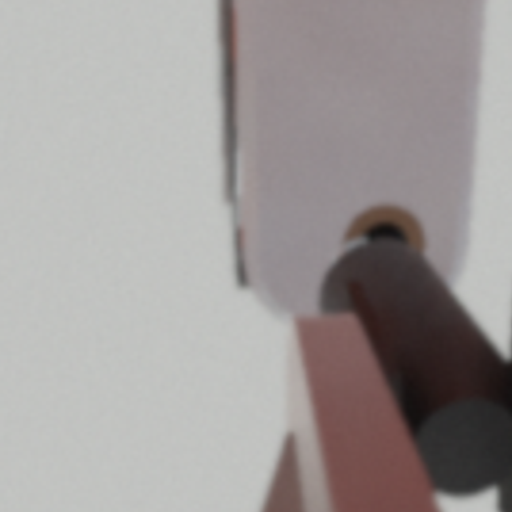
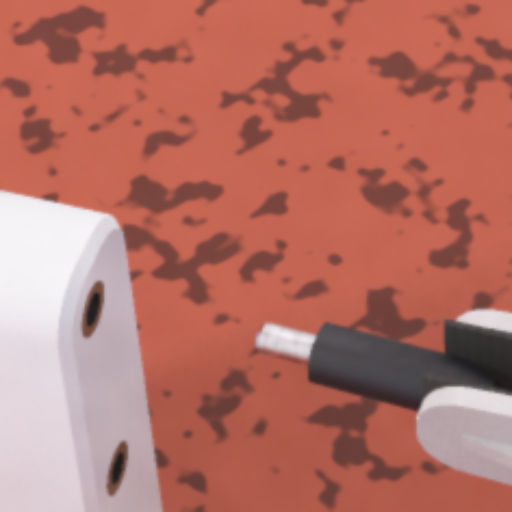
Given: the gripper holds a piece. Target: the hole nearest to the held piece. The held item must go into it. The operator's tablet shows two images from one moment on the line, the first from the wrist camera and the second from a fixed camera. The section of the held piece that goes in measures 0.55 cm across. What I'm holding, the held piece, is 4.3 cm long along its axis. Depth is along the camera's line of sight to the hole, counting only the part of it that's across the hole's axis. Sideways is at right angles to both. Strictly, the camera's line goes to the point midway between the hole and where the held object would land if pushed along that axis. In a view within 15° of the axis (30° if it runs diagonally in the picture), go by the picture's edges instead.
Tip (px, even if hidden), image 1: (358, 265)
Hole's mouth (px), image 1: (383, 246)
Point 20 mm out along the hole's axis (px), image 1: (409, 296)
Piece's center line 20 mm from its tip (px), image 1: (398, 332)
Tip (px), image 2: (259, 336)
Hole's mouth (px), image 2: (93, 309)
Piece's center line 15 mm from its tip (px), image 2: (341, 358)
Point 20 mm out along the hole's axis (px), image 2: (202, 334)
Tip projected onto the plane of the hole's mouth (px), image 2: (110, 302)
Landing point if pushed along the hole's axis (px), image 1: (330, 200)
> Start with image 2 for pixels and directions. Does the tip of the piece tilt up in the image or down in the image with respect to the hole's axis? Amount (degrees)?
2.1° up
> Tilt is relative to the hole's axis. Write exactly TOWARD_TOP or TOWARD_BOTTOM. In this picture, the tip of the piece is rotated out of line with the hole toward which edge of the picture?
TOWARD_TOP
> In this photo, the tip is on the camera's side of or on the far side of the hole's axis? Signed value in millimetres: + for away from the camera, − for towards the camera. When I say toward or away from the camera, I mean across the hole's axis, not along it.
+9
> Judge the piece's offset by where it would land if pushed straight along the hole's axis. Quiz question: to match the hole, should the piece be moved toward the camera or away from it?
Toward it
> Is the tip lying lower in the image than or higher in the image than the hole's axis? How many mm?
2 mm higher
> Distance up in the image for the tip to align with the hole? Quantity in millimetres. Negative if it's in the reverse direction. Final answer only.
-2
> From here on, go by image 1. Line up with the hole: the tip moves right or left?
Right
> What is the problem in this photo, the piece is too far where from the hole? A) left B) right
A
